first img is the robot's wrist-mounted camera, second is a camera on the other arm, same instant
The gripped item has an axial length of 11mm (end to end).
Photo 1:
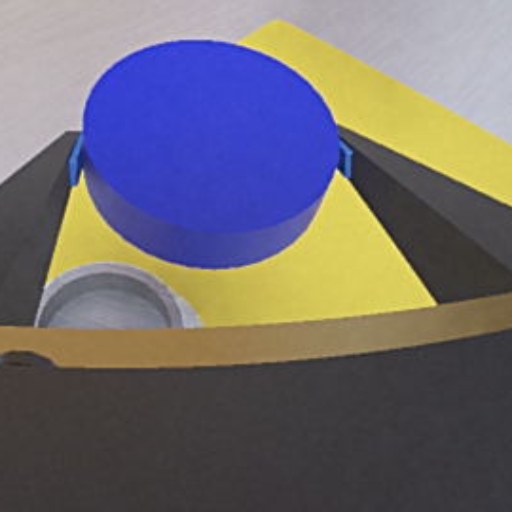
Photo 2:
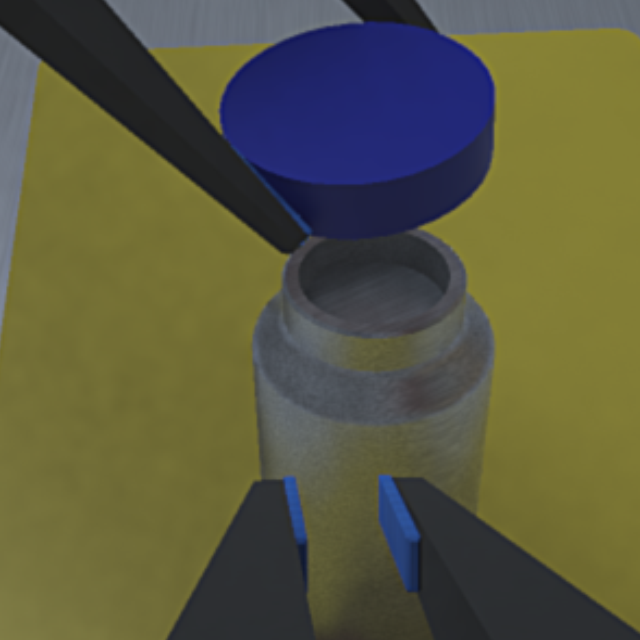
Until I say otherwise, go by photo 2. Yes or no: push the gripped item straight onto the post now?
No. Swing the gripped item's back end 3° right and 4° away from the camera, pivoting on its leading end. Move the gripped item 3.1 mm right and 23.9 mm away from the camera. Then push it straight on.
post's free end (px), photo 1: (104, 329)
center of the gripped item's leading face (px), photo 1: (204, 164)
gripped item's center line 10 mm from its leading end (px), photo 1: (212, 127)
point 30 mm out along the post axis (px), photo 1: (92, 266)
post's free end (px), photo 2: (373, 273)
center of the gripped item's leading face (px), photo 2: (358, 152)
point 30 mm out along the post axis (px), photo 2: (376, 151)
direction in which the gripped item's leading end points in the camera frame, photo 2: [0.13, 0.69, 0.71]
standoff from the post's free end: 45.8 mm
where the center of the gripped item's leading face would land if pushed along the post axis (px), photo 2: (356, 353)
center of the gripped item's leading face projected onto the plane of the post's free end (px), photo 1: (194, 284)
